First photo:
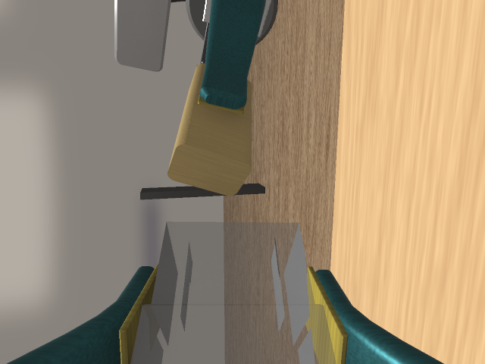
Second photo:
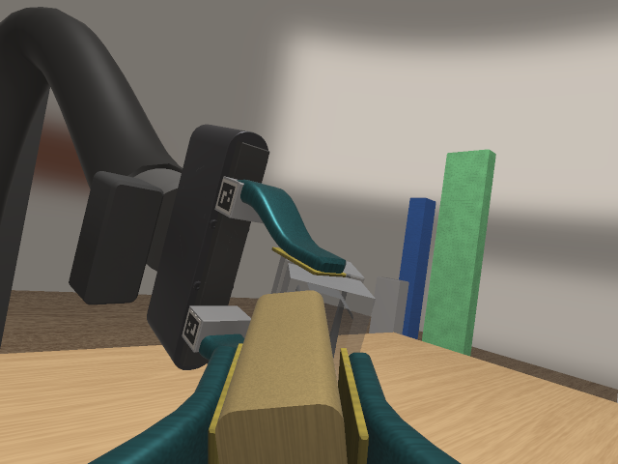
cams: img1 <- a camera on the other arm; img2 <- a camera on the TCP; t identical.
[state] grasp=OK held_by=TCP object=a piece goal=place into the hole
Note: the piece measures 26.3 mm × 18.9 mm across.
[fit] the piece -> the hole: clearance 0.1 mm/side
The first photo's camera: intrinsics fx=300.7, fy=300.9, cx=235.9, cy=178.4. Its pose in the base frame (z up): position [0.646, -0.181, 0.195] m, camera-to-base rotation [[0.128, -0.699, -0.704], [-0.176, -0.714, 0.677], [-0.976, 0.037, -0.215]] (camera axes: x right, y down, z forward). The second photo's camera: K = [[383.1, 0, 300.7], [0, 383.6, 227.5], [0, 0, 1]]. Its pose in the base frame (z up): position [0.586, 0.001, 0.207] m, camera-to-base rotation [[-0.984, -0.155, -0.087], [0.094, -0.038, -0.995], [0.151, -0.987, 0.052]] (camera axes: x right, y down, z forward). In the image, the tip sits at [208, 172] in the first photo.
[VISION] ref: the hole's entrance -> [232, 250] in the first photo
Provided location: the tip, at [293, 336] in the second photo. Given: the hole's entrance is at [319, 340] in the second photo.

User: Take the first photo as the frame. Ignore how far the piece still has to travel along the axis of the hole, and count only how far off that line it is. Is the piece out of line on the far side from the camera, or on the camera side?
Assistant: On the camera side, 12.4 mm.

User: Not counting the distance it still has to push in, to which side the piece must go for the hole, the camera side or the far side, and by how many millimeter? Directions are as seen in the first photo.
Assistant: To the far side, 12.4 mm.

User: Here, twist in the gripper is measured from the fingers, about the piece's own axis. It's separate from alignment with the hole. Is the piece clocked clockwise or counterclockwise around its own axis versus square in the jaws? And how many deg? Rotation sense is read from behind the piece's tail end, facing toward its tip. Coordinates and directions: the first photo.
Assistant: Counterclockwise, 7.9°
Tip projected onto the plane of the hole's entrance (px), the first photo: [204, 227]
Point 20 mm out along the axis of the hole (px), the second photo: [326, 368]

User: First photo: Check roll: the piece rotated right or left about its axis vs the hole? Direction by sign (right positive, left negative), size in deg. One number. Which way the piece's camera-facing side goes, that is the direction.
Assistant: +20.4

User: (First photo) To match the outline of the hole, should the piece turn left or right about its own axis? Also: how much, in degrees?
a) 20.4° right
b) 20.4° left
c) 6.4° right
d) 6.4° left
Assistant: b
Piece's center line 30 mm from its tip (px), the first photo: [216, 118]
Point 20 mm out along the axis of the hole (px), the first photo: [231, 202]

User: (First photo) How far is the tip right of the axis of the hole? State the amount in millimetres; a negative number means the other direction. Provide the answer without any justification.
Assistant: -8.6

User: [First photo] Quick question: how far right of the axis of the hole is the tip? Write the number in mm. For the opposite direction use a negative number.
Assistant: -8.6
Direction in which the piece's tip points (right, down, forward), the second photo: [0.00, -0.16, 0.99]
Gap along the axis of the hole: 23.0 mm

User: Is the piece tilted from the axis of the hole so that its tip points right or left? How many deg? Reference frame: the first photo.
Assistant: Left, 2.7°

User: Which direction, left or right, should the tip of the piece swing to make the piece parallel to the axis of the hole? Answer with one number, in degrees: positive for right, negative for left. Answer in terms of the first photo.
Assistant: +2.7
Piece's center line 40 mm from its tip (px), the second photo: [288, 434]
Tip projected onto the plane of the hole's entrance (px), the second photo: [289, 309]
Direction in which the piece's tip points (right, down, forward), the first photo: [-0.04, 0.75, -0.66]

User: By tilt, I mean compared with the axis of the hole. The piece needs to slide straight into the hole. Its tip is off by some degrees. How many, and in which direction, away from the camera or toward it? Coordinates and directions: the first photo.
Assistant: 3.3 degrees, away from the camera.

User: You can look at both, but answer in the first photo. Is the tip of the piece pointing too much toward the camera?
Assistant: No
